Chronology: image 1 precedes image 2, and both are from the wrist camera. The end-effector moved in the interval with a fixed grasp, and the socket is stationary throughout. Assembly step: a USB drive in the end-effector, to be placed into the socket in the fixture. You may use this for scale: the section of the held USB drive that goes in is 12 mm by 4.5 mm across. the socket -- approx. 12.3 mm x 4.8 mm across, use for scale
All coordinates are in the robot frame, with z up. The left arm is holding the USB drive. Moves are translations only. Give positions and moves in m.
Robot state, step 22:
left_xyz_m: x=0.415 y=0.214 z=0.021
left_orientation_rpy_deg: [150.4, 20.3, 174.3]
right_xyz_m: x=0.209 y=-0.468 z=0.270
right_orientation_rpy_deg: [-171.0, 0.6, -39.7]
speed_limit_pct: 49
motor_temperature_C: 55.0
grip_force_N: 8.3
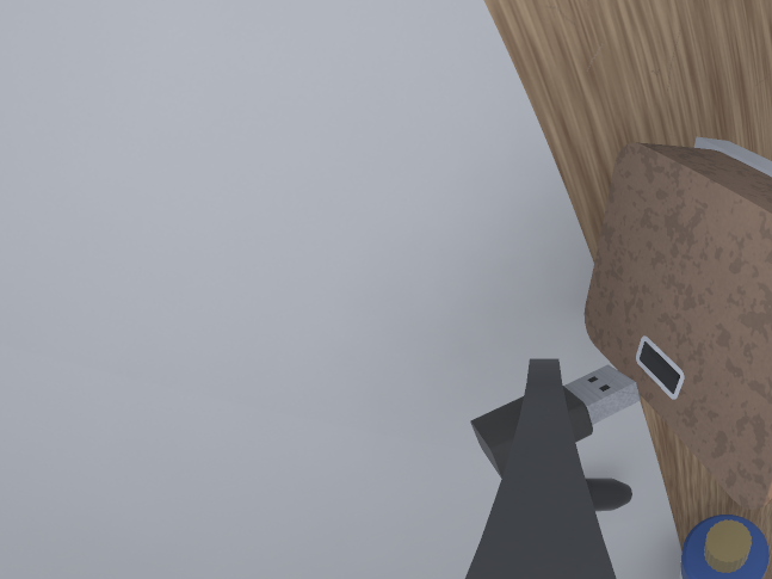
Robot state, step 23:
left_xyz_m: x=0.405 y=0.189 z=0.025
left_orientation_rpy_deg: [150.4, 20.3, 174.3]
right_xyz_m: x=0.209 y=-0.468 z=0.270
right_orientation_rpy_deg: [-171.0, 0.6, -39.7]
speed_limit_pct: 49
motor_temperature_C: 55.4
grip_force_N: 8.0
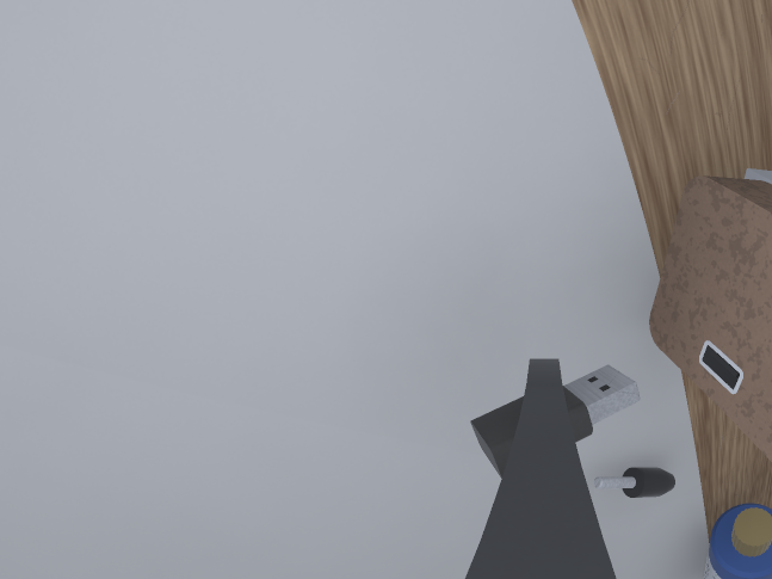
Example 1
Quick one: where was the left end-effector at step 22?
x=0.415 y=0.214 z=0.021

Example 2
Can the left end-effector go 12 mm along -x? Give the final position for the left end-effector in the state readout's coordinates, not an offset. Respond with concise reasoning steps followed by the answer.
Now at x=0.405 y=0.189 z=0.025
Move by x=-0.012 y=0.000 z=0.000
x: 0.405 - 0.012 = 0.393
y: 0.189 + 0.000 = 0.189
z: 0.025 + 0.000 = 0.025
So: x=0.393 y=0.189 z=0.025
